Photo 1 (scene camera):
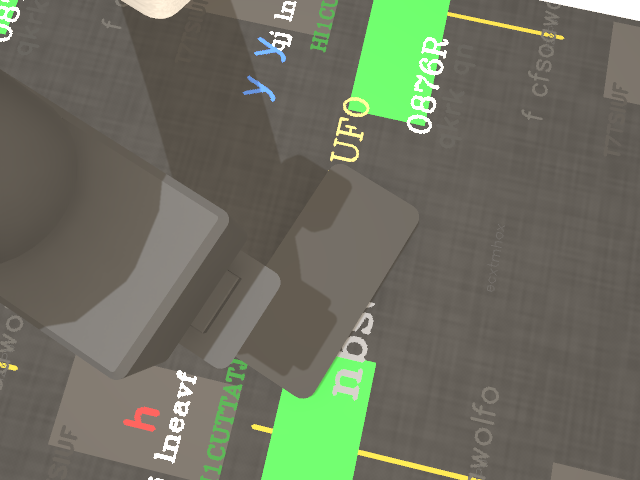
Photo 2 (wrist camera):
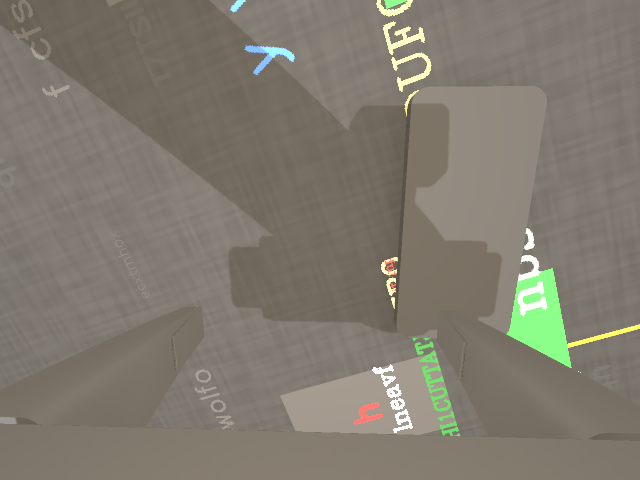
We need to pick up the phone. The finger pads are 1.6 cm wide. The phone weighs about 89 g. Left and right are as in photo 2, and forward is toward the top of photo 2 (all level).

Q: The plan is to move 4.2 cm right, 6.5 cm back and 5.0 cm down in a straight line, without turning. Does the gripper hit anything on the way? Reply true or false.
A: false
